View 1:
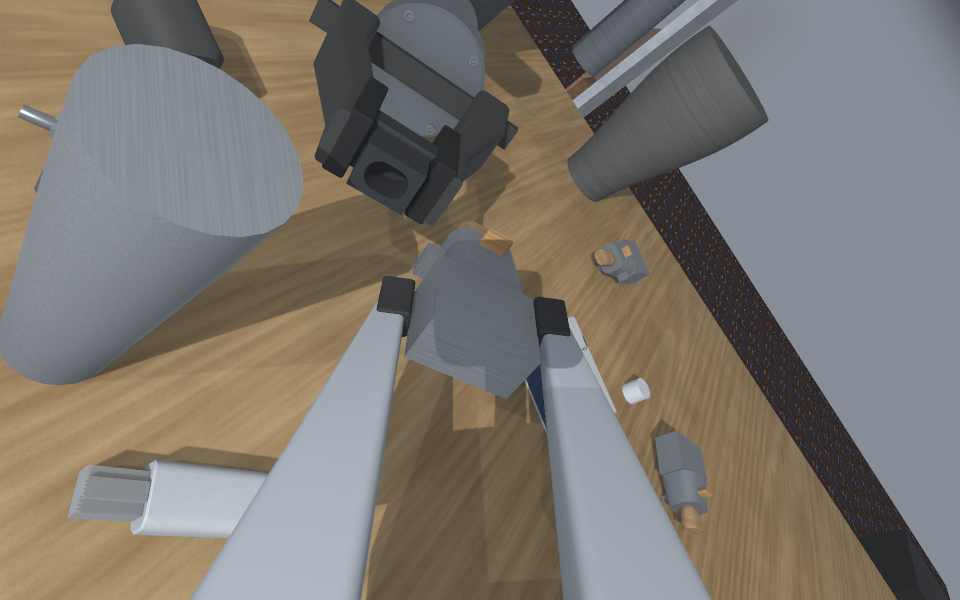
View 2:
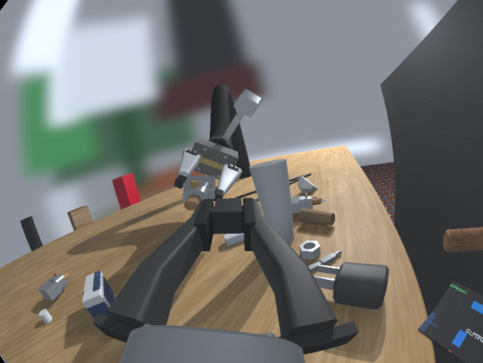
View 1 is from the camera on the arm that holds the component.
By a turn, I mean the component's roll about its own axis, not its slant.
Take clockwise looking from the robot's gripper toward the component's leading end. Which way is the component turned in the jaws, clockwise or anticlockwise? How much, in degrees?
Clockwise, 21°
